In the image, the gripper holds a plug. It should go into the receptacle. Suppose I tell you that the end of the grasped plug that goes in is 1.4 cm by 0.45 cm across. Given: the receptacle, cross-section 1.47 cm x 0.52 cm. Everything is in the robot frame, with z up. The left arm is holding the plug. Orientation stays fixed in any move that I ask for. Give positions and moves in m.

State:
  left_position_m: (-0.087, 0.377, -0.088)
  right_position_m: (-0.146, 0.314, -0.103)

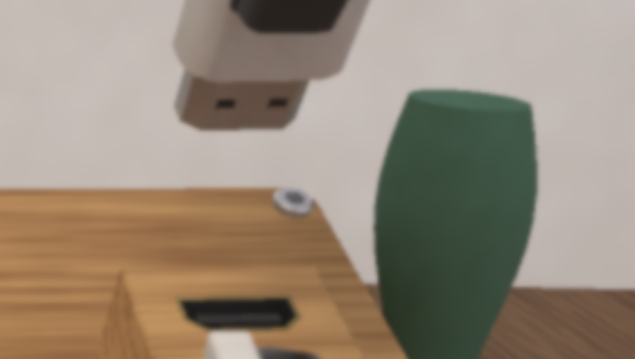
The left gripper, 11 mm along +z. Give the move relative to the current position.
(0.000, 0.000, 0.011)
